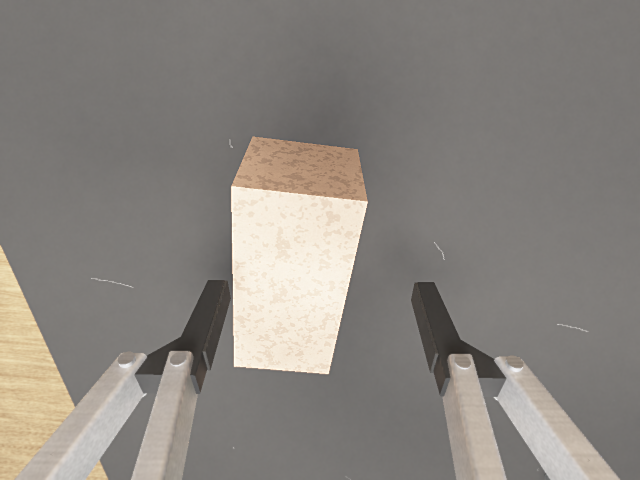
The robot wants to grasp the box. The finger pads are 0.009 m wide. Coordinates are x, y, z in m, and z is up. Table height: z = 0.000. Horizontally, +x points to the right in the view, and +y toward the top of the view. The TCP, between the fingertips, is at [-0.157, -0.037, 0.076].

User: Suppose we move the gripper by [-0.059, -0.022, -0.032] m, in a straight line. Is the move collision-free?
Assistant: No

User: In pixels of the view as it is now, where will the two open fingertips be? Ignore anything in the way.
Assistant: [127, 276] and [271, 278]

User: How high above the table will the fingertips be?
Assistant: 0.044 m
